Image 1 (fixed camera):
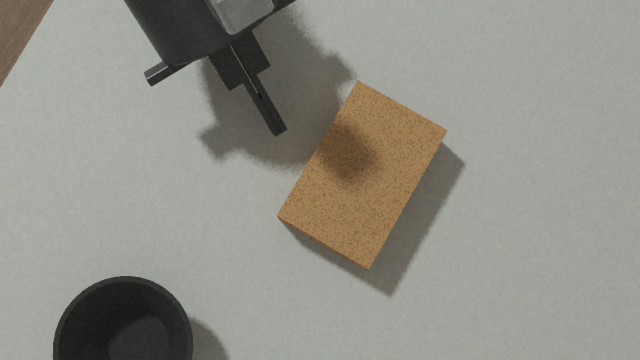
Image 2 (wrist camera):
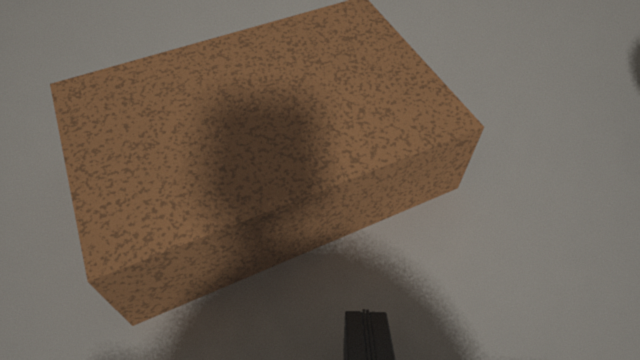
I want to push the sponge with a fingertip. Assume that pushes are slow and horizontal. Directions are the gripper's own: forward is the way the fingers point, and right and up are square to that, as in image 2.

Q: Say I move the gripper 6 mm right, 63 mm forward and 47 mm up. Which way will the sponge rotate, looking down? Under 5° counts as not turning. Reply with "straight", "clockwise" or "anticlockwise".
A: anticlockwise

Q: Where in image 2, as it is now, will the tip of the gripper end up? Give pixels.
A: [377, 103]
